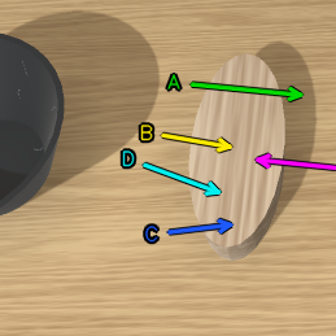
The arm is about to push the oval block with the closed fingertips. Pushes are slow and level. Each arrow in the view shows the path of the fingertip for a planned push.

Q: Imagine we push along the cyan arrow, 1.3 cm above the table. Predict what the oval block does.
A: It slides, and turns counterclockwise by about 25° (seen from above).
